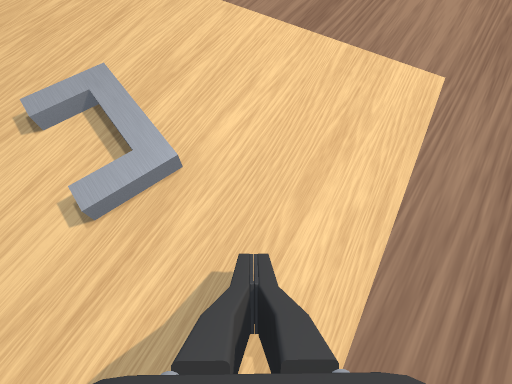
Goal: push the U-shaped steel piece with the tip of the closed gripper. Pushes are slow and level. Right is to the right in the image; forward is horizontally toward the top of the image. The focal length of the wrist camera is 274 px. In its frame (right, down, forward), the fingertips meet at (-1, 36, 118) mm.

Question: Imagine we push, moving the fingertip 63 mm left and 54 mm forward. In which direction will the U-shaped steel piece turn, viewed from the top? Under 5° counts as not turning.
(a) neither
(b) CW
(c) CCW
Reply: a

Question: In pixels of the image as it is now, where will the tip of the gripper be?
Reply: (132, 167)
